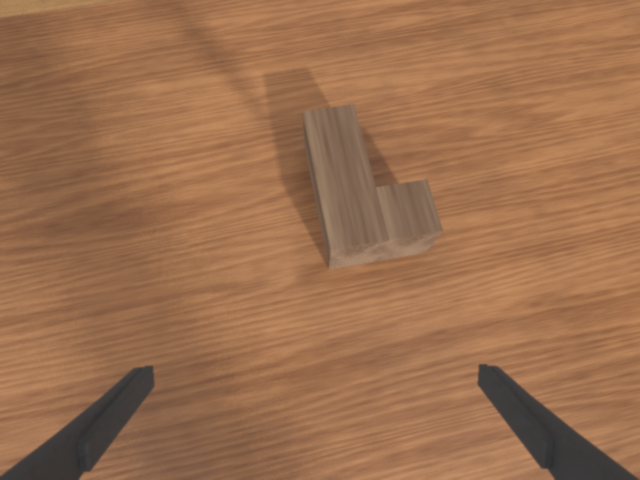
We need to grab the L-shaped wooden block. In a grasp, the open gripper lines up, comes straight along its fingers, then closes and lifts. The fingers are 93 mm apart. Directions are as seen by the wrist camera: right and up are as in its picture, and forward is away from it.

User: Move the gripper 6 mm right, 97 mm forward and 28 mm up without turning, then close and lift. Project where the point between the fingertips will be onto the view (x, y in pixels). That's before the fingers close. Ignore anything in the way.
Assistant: [328, 260]

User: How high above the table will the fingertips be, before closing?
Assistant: 13 mm

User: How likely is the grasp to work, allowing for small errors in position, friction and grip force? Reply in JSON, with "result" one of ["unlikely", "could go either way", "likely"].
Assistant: {"result": "unlikely"}

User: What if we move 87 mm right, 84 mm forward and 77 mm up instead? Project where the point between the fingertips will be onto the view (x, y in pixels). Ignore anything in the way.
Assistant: [495, 162]

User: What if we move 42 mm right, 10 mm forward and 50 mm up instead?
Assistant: [450, 202]

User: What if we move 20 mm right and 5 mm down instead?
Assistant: [384, 391]

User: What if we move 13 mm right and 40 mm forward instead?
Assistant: [350, 340]
